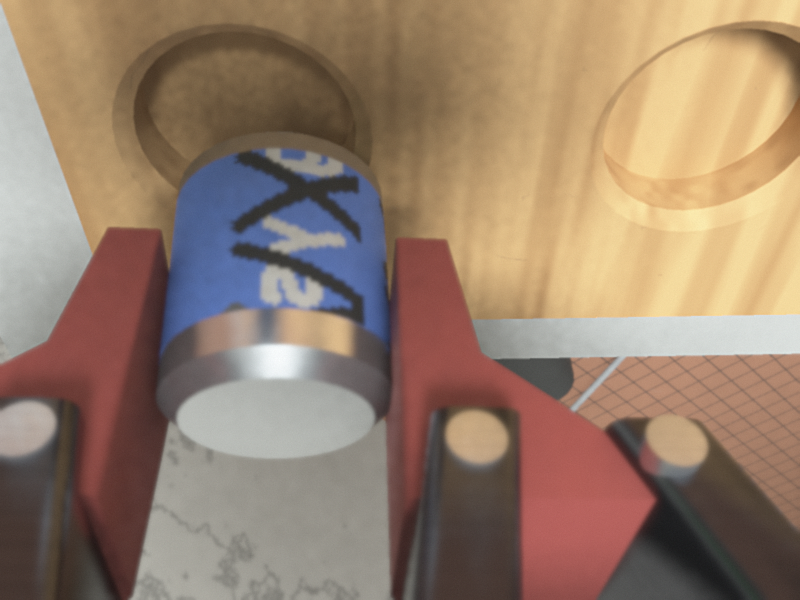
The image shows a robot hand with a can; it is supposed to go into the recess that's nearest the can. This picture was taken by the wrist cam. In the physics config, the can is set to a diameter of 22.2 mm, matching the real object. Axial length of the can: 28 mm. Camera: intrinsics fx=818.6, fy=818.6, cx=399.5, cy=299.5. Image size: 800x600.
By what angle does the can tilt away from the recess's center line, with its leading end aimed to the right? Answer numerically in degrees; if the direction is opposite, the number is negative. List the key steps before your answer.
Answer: Leading end at x=282, y=189
20 mm back along its center line: x=279, y=345
If it were straight, that would be at x=267, y=323
The difference has a component of 15.0 px to the right
At about 10.42 px/mm, that's 15.0 / 10.42 = 1.4 mm
Its rear end leans asin(1.4 / 20) = 4° that way, so its leading end points to the left
Answer: -4

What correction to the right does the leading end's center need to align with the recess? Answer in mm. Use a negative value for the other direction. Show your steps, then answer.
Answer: Leading end at x=282, y=189, recess at x=244, y=142
Gap along the axis ≈ 1.9 mm
Pushed straight in, it lands at x=283, y=178
Its miss has a component of 43.2 px to the right
Scale that way ≈ 9.17 px/mm
Offset = 43.2 / 9.17 = 4.7 mm
Answer: -4.7

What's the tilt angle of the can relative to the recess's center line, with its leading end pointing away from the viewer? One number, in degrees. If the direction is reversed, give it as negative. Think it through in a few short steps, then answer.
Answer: If it were straight, the can would be seen about 40° from end-on
It's seen about 50° from end-on
Its rear end leans 50 - 40 = 10° away from the viewer, so its leading end points toward the viewer
Answer: -10

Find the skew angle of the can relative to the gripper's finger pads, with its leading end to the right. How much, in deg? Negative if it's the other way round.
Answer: -3

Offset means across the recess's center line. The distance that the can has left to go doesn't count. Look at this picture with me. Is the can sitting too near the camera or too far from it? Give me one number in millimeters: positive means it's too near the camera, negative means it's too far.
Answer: -4.1 mm

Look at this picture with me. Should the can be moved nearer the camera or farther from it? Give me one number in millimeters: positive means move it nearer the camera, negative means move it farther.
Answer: +4.1 mm

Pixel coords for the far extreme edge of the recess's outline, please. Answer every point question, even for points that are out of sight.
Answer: x=235, y=224

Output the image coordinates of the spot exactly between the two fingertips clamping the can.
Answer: x=282, y=299

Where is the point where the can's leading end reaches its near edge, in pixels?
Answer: x=292, y=132

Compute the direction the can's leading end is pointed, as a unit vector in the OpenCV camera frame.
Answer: [-0.06, -0.84, 0.53]

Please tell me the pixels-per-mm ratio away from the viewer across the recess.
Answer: 7.5

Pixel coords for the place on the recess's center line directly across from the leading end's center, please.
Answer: x=243, y=152
